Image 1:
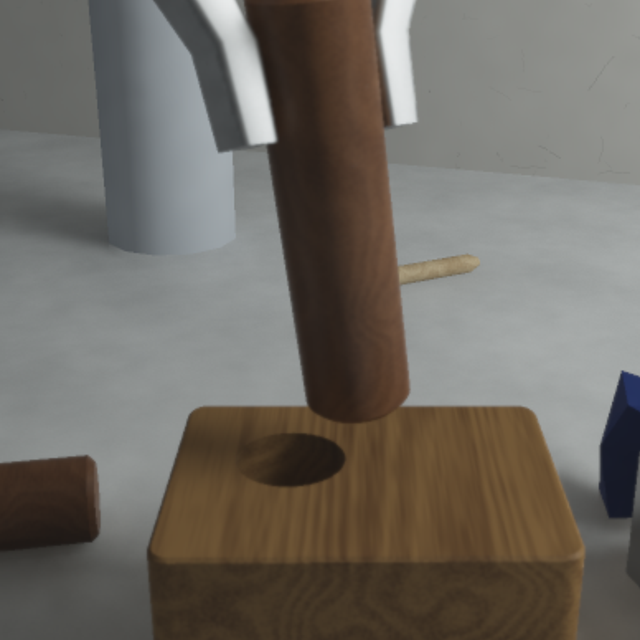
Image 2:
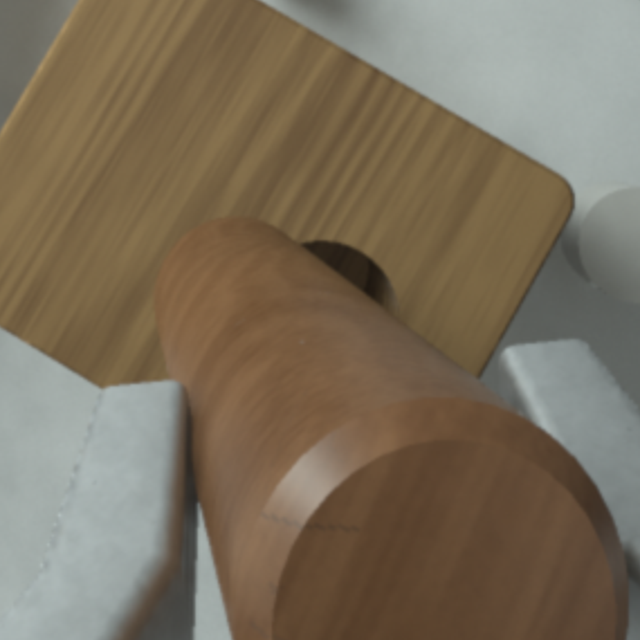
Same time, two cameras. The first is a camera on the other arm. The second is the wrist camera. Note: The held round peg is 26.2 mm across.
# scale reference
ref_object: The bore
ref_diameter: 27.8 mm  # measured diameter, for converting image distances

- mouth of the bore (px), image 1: (290, 458)
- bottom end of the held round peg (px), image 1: (359, 399)
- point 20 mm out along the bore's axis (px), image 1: (289, 387)
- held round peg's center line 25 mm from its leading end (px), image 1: (347, 310)
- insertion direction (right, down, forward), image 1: [-0.02, 0.93, 0.36]
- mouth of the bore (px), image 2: (322, 319)
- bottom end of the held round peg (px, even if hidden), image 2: (233, 296)
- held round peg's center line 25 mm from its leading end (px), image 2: (257, 332)
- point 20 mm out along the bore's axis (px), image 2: (330, 350)
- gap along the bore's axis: 16.1 mm
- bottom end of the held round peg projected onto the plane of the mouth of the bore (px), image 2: (235, 275)
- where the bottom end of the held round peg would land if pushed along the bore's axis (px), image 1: (358, 455)
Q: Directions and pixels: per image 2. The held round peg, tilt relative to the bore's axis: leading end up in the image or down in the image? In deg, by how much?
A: 1° down
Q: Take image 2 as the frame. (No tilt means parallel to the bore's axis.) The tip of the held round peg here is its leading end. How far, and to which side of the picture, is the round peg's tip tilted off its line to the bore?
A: 9° to the left
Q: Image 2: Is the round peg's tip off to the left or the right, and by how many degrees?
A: The left, 9°
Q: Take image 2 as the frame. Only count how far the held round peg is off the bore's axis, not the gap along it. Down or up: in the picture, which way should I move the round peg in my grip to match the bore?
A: down
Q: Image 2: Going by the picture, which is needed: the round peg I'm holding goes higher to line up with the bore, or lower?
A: lower
